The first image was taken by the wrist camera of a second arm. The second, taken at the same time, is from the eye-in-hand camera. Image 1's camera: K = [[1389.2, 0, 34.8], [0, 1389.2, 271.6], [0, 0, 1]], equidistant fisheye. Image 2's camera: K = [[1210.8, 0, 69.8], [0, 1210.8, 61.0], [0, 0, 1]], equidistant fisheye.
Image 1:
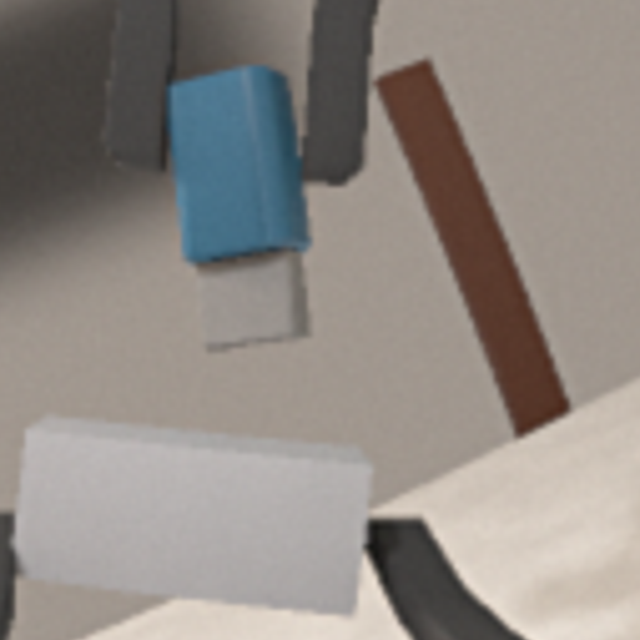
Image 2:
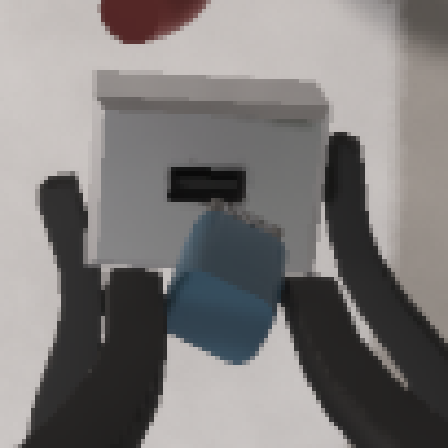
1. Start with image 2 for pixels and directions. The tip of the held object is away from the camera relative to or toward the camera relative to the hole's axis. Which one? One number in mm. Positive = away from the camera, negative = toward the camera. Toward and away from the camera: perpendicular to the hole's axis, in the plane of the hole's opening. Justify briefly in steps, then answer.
Image 2: leading end at (241, 227), hole at (207, 185)
Image 1: leading end at (257, 343), hole at (211, 435)
Let g be the gap along the axis, d the offset away from image 2's camera, and s the offset to the right in image 2
s ≈ 3.2 mm
In image 2 it looks 6.7 mm out along the axis: 0.34 g + 0.94 d - 0.02 s = 6.7
In image 1 it looks 10.1 mm out along the axis: 1.0 g + 0.02 d = 10.1
Solving: g = 10.0 mm, d = 3.6 mm
Answer: +3.6
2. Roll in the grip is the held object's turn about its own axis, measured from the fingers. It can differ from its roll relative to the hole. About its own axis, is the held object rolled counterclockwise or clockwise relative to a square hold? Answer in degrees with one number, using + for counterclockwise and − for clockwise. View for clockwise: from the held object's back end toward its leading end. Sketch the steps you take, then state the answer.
Across its leading end, its midline runs from (206, 210) to (276, 244)
Square in the fingers, that would run from (202, 222) to (280, 231)
So it's rolled about 21° clockwise
Answer: -21
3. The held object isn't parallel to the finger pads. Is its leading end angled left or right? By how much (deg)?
right, 12°
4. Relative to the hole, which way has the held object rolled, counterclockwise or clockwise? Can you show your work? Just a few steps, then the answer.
Across its leading end, its midline runs from (206, 210) to (276, 244)
Matched to the hole, that would run from (202, 222) to (280, 231)
So it's rolled about 21° clockwise
Answer: clockwise
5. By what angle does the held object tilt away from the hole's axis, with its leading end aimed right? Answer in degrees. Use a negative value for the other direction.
+11
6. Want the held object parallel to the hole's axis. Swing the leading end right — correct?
no
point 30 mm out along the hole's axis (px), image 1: (238, 161)
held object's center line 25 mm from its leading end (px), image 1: (231, 114)
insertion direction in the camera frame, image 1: [-0.11, 0.99, -0.12]
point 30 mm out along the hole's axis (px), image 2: (226, 268)
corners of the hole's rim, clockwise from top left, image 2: (169, 166), (247, 169), (244, 204), (167, 201)
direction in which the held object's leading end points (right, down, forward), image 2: [0.23, -0.24, 0.94]
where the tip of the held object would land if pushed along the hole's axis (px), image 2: (234, 201)
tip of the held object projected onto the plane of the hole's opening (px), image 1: (247, 438)
